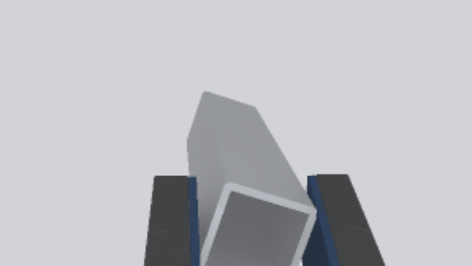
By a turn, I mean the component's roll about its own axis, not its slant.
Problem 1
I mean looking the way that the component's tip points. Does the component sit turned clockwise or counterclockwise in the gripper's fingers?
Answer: Clockwise
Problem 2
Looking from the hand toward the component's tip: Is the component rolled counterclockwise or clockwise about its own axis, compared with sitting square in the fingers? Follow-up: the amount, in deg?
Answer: 18° clockwise
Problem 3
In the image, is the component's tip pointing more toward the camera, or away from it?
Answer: Away
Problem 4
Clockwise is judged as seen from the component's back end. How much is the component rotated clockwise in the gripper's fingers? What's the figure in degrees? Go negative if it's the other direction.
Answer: 18
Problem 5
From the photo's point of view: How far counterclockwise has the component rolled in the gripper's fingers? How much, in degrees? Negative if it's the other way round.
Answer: -18
